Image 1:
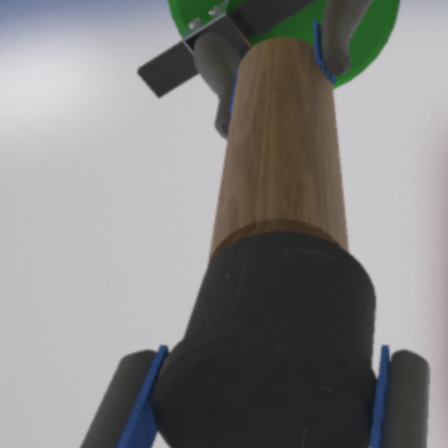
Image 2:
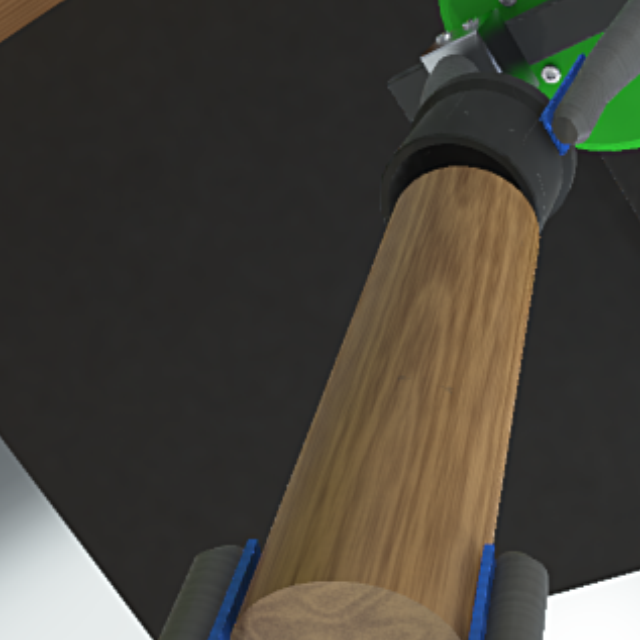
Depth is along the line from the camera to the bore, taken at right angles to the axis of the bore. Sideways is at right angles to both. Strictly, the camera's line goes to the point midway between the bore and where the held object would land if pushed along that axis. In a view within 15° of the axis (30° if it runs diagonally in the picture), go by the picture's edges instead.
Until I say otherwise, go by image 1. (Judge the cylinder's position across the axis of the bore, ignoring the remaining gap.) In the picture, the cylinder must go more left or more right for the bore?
More right

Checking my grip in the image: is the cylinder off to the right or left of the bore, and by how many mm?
Left, 2.3 mm

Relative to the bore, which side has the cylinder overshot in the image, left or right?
Left

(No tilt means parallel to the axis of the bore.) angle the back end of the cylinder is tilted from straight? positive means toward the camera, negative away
-6°

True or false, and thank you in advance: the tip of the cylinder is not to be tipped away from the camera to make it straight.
False

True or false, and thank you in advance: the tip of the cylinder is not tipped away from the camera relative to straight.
True

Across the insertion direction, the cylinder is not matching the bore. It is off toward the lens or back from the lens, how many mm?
Back from the lens, 2.5 mm.

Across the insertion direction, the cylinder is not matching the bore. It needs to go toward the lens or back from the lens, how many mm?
Toward the lens, 2.5 mm.

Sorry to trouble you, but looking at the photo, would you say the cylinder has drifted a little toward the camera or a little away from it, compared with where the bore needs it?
away

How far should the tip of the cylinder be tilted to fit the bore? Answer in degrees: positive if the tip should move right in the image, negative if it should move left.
-6°

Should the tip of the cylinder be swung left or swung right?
It should be swung left.
